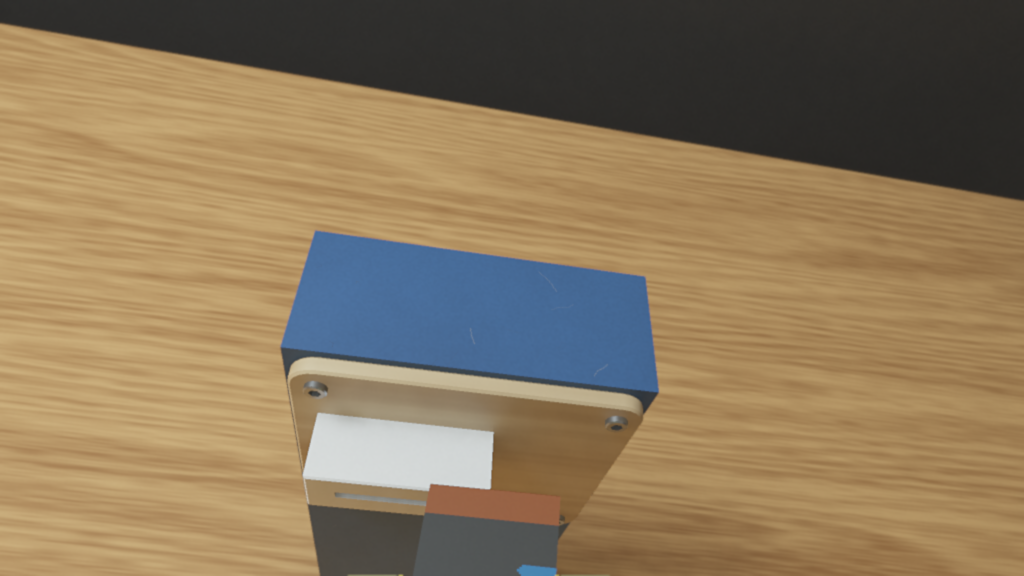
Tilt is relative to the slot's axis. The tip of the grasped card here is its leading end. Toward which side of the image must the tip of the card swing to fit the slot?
Left
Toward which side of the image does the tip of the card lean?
Right
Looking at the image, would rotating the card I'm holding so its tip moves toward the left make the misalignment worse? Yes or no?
No
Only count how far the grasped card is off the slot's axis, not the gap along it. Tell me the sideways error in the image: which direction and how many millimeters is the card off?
Right, 18.7 mm
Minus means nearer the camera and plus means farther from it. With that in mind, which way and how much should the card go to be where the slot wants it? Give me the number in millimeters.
+15.1 mm
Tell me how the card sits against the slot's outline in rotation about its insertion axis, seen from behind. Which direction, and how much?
Counterclockwise, 10 degrees
